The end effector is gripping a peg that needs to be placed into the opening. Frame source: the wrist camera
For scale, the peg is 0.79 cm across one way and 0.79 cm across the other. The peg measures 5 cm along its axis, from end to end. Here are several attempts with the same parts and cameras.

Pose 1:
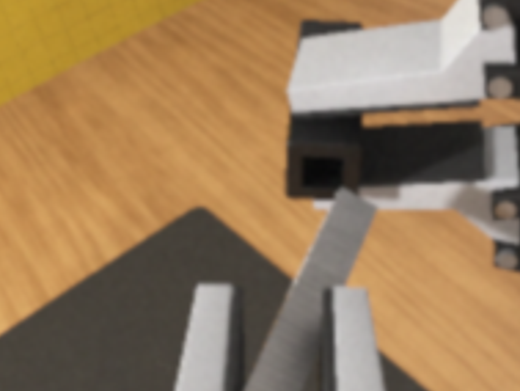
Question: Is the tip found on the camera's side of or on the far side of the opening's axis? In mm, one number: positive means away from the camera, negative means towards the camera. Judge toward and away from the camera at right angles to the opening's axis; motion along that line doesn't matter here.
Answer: -0.4
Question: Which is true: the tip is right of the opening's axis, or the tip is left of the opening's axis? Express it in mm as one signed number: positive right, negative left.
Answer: 6.0
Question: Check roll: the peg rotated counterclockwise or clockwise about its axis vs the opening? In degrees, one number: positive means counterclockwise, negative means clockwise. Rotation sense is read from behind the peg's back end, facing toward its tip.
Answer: -18.7
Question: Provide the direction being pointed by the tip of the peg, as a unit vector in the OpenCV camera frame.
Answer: [0.34, -0.66, 0.67]
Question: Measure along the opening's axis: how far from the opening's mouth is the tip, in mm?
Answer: 11.0 mm

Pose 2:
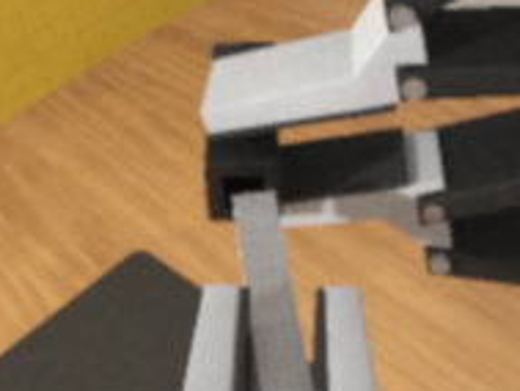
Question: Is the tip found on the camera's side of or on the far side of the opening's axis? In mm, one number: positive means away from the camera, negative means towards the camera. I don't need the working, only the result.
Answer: -0.4
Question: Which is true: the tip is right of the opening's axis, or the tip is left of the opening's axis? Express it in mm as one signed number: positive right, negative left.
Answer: 2.2
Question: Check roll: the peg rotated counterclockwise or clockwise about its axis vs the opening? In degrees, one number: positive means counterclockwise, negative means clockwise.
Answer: 1.1
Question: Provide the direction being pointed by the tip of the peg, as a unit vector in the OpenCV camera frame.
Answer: [-0.13, -0.66, 0.74]
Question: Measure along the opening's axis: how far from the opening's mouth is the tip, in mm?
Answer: 5.7 mm

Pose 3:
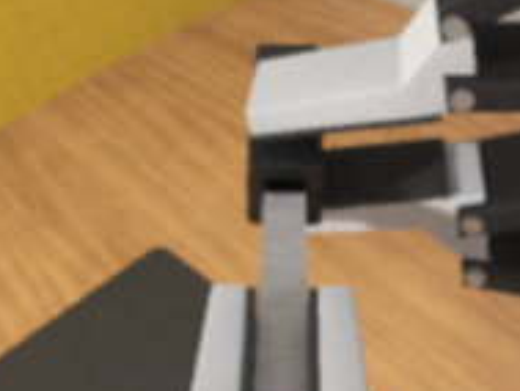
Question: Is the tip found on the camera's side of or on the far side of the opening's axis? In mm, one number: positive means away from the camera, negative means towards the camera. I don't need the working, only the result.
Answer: 0.0
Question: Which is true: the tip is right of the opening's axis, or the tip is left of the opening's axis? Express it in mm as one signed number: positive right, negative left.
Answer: 0.0
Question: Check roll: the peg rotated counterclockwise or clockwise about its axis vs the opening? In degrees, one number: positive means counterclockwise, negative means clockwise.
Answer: 0.0
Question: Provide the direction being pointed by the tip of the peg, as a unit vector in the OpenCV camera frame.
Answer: [0.02, -0.66, 0.75]
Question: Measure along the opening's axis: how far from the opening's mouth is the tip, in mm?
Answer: 4.1 mm

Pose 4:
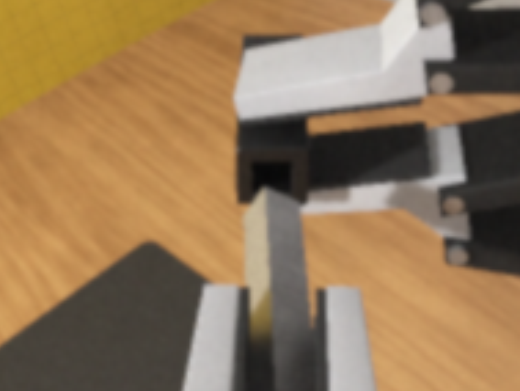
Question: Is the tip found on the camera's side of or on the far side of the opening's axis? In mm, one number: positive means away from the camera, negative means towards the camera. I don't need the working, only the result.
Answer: -1.5
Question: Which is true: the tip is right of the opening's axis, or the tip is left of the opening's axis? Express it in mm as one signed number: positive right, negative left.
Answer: 0.0
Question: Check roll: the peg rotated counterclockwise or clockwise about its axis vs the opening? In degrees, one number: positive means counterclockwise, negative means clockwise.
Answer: -30.7
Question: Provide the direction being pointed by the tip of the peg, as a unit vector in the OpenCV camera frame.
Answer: [-0.05, -0.66, 0.75]
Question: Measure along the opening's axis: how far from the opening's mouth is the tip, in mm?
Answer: 11.9 mm

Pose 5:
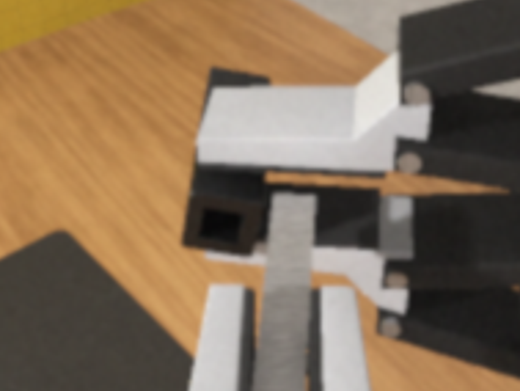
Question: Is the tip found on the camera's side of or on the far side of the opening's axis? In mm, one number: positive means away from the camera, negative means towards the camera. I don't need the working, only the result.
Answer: -6.9
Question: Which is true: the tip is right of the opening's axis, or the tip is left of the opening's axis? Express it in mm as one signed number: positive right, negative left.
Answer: 14.1
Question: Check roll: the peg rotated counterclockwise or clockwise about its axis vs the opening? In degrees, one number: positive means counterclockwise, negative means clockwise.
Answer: 11.3
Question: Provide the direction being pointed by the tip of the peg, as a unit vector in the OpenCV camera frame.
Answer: [0.06, -0.65, 0.76]
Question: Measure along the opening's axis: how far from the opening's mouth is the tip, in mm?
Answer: 2.1 mm

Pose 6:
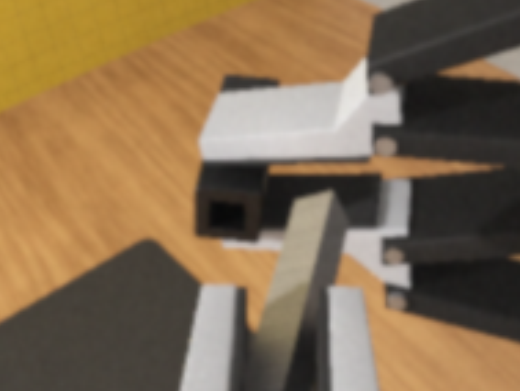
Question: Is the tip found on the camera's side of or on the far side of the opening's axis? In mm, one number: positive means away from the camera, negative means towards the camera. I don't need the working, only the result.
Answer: -20.2
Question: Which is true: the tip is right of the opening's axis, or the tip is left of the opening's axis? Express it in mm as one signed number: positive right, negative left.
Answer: 19.4
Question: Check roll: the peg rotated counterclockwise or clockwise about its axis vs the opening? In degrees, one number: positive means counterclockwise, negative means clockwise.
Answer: 30.2
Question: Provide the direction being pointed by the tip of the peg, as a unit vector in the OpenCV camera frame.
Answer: [0.20, -0.65, 0.73]
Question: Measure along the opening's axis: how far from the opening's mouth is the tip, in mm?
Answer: 18.5 mm

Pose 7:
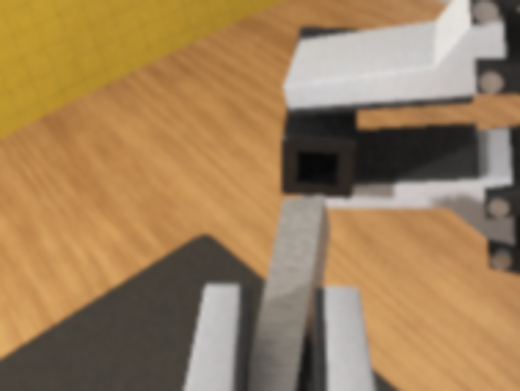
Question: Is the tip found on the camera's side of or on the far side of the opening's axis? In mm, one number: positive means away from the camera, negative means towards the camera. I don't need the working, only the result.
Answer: 1.4
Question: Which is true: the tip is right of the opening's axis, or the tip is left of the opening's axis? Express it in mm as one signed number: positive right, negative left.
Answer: -1.1
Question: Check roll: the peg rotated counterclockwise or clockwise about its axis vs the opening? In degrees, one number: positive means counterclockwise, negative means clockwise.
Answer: 12.0
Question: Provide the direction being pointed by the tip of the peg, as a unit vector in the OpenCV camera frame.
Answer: [0.13, -0.64, 0.76]
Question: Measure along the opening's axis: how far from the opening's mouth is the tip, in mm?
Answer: 12.8 mm

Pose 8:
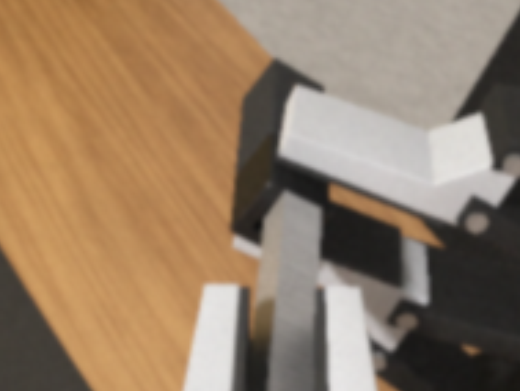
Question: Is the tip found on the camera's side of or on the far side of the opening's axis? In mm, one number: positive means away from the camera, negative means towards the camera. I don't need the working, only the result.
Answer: -3.8
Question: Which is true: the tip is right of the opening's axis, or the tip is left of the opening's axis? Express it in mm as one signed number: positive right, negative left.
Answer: 2.4
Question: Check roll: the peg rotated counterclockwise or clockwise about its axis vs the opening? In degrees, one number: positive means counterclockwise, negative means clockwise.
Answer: 3.9
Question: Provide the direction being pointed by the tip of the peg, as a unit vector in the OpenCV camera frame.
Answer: [0.06, -0.64, 0.77]
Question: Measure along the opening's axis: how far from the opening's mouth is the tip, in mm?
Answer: 0.9 mm
